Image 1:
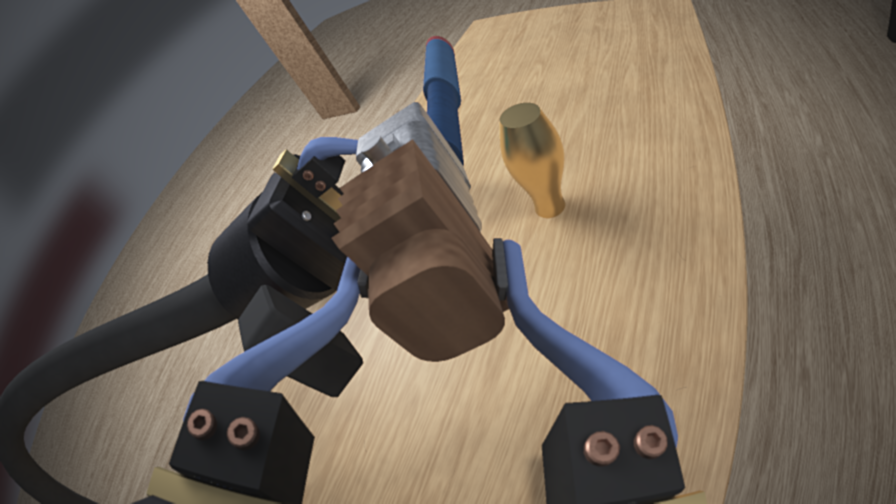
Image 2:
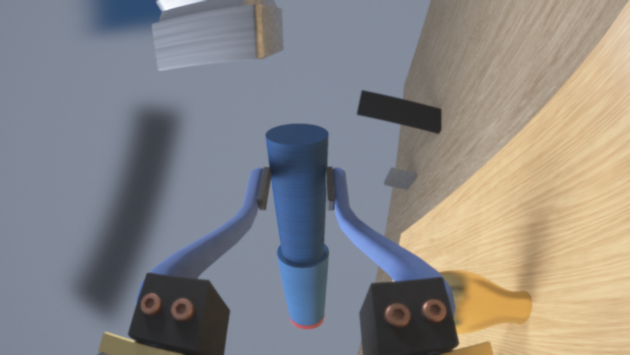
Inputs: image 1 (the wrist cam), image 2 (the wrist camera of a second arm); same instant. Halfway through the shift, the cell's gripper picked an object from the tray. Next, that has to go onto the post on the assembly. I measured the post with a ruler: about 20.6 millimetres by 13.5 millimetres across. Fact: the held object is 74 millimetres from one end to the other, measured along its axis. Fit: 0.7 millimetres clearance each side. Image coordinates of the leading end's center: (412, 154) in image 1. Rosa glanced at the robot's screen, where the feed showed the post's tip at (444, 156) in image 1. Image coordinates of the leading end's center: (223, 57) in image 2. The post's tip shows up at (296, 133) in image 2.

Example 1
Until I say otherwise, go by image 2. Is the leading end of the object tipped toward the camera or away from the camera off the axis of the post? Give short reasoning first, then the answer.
If it were straight, the object would be seen about 76° from end-on
It's seen about 85° from end-on
Its back end leans 85 - 76 = 9° away from the camera, so its leading end points toward the camera
So: Toward
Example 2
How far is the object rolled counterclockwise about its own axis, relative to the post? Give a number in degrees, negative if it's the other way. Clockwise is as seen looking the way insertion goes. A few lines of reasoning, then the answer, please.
Across its leading end, its midline runs from (178, 63) to (275, 53)
Matched to the post, that would run from (175, 64) to (276, 53)
So it's rolled about 6° clockwise
So: -6
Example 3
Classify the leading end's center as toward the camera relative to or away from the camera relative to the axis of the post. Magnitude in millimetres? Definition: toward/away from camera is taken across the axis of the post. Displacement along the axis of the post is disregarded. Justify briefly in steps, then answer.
Image 2: leading end at (223, 57), post at (296, 133)
Image 1: leading end at (412, 154), post at (444, 156)
Let g be the gap along the axis, d the offset away from image 2's camera, and s the offset to the right in image 2
s ≈ -20.2 mm
In image 2 it looks 23.7 mm out along the axis: 0.86 g + 0.51 d + 0.07 s = 23.7
In image 1 it looks -1.1 mm out along the axis: 0.53 g - 0.62 d + 0.58 s = -1.1
Solving: g = 26.1 mm, d = 5.2 mm
So: Away, 5.2 mm
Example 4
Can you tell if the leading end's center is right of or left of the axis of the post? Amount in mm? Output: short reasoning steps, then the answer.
Leading end at (223, 57), post at (296, 133)
Gap along the axis ≈ 26.2 mm
Pushed straight on, it lands at (235, 133)
Its miss has a component of 61.4 px left
Scale that way ≈ 3.04 px/mm
Offset = 61.4 / 3.04 = 20.2 mm
So: Left, 20.2 mm
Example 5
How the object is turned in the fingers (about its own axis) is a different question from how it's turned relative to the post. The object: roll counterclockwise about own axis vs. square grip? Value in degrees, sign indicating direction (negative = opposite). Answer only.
30
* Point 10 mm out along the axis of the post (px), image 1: (445, 169)
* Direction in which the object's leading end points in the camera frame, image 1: [-0.15, -0.63, 0.76]
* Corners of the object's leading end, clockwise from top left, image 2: (155, 71), (197, 57), (284, 50), (262, 59)
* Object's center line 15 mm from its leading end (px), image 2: (219, 8)
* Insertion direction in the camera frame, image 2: [0.00, 0.76, 0.65]
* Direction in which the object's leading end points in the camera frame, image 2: [0.02, 0.85, 0.52]
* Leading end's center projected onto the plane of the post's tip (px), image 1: (415, 120)
